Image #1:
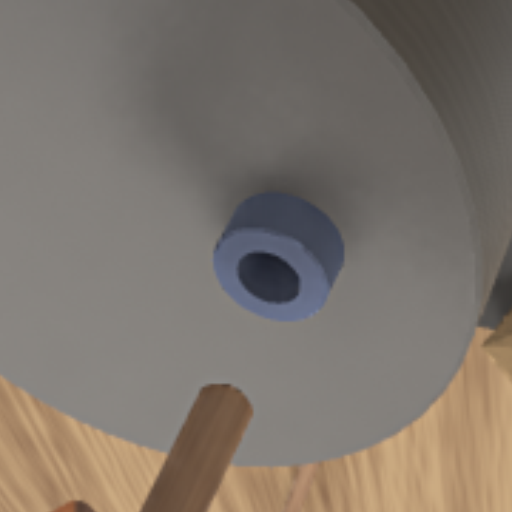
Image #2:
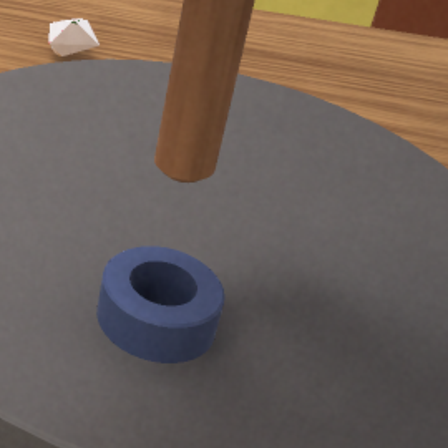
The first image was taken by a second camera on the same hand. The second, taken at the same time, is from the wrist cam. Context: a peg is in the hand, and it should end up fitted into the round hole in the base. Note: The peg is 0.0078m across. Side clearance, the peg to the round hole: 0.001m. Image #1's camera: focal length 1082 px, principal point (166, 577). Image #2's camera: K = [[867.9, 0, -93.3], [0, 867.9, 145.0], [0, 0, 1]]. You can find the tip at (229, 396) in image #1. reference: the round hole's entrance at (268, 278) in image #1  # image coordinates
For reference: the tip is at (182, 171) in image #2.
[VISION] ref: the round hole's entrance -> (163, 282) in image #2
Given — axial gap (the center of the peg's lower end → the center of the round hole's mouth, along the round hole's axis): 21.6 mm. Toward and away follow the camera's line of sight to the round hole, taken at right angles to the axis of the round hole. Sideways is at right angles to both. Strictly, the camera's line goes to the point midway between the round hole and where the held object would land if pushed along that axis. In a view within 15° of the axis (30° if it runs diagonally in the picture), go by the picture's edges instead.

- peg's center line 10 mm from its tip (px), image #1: (201, 454)
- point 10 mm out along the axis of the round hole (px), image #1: (243, 328)
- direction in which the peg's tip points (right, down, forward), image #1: [0.39, -0.82, 0.42]
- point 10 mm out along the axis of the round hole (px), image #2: (174, 230)
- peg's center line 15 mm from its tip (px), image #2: (203, 71)
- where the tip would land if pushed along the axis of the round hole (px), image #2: (156, 293)
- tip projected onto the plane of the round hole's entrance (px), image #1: (285, 282)
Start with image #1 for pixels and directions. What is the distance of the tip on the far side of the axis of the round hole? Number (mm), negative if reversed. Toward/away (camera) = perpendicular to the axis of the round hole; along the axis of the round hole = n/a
-1
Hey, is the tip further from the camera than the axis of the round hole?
no
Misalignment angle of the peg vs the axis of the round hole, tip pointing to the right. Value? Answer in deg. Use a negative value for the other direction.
0
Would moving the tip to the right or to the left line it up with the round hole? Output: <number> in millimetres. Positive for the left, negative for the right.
2
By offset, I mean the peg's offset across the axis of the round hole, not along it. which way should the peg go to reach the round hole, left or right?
left
